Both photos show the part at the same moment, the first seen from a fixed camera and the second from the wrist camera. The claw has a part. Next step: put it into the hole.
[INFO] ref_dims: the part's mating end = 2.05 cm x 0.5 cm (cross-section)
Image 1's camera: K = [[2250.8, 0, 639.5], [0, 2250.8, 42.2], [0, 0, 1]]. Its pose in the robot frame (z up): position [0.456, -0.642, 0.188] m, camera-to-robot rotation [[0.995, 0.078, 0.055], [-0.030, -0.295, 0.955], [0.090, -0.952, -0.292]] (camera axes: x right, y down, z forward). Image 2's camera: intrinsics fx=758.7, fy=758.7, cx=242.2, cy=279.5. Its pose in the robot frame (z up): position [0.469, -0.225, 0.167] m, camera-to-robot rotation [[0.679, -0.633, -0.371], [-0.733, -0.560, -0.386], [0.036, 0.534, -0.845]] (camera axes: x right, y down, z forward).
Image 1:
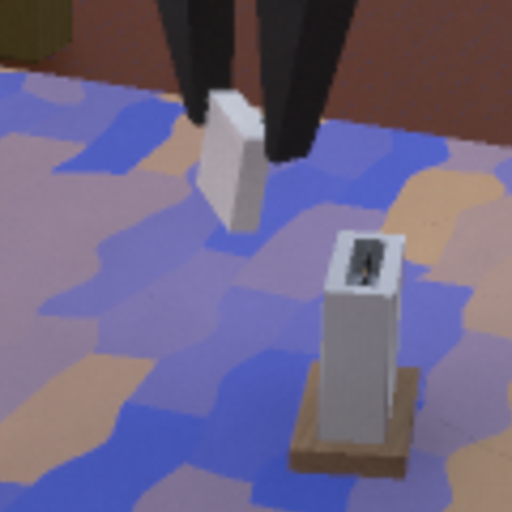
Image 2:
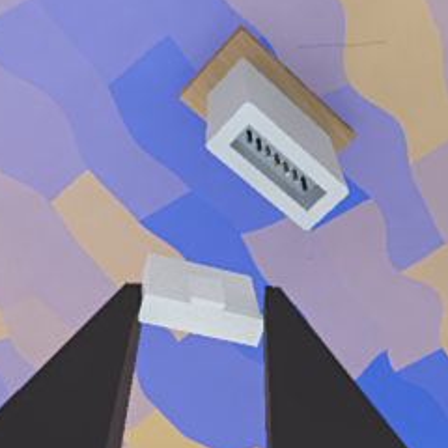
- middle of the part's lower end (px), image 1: (226, 209)
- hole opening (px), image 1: (365, 262)
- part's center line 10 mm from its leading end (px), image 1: (234, 156)
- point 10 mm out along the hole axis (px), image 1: (369, 209)
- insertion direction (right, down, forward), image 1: [-0.09, 0.95, 0.29]
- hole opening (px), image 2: (279, 169)
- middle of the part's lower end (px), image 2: (196, 275)
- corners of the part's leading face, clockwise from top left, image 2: (148, 251), (250, 275), (242, 297), (142, 274)
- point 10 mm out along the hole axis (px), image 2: (283, 192)
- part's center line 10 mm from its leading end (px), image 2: (199, 299)
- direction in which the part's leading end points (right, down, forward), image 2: [-0.11, -0.46, 0.88]
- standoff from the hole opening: 8.3 mm
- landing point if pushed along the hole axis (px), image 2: (197, 253)
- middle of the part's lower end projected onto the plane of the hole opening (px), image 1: (224, 253)

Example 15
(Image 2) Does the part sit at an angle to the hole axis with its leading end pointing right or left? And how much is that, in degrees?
5° left

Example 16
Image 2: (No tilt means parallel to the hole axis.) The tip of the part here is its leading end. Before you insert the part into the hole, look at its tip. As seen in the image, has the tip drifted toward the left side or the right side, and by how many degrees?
The left side, 5 degrees

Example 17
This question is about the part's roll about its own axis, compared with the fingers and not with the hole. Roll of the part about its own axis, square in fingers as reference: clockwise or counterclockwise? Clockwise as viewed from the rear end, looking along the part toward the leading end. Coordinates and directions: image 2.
clockwise

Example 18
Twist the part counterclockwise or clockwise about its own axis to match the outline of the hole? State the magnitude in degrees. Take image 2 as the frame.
25° clockwise

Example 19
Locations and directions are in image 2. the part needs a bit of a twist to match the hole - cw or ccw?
cw

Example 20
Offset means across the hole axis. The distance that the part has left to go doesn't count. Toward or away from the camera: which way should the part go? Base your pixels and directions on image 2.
Toward the camera
